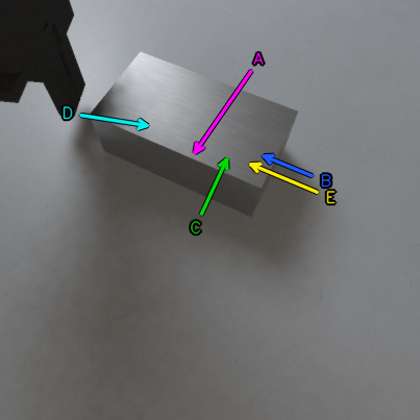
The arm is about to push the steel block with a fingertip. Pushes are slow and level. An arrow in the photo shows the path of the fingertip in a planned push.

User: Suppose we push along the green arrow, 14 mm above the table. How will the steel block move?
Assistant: It slides, and turns counterclockwise by about 30° (seen from above).
